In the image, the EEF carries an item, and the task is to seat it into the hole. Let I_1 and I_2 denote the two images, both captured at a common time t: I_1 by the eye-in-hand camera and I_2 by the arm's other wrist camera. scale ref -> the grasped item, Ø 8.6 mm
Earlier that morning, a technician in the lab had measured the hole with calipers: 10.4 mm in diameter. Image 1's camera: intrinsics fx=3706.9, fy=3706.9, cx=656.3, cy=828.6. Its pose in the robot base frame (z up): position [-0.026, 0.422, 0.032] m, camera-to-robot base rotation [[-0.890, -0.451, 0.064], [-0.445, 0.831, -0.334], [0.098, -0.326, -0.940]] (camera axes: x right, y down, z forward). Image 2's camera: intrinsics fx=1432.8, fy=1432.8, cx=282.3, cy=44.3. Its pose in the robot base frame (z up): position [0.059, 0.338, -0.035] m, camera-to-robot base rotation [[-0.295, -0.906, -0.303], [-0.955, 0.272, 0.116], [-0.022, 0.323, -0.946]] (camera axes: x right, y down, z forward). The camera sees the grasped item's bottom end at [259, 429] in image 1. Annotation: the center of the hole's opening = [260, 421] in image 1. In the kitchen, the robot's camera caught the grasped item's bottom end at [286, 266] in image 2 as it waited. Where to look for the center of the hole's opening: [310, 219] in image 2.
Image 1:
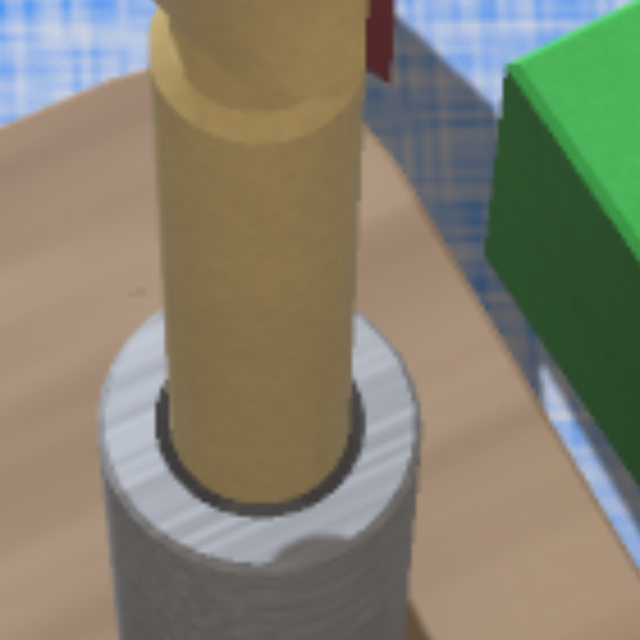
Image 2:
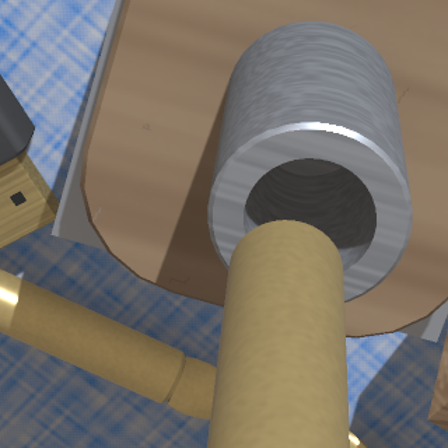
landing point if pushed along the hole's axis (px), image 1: [260, 467]
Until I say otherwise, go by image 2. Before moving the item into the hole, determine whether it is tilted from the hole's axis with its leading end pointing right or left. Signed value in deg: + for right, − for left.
0
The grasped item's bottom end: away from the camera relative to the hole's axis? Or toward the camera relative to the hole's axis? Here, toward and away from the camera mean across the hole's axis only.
away
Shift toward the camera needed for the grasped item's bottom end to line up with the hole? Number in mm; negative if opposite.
+2
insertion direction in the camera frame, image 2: [0.02, -0.32, 0.95]
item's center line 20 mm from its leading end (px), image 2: [279, 417]
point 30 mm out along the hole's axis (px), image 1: [258, 114]
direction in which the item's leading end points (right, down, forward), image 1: [-0.10, 0.33, 0.94]
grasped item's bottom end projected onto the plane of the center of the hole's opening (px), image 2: [287, 240]
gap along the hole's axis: 4 mm
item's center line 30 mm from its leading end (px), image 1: [257, 113]
